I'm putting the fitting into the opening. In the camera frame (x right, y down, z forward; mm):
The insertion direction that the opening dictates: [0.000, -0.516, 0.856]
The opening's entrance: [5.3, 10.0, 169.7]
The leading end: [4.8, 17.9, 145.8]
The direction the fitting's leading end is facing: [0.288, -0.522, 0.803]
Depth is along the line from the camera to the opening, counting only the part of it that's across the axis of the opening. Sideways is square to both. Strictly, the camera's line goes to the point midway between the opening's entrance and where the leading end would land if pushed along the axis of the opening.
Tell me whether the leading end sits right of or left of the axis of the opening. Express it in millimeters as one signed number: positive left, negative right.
0.3
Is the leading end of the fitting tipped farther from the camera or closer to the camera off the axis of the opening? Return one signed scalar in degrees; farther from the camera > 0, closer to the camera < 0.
-1
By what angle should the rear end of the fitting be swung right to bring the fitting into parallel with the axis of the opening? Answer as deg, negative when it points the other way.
17
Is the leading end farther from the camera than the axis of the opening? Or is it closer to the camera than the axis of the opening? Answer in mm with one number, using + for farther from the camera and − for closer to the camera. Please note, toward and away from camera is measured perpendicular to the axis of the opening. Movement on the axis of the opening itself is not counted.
-5.6
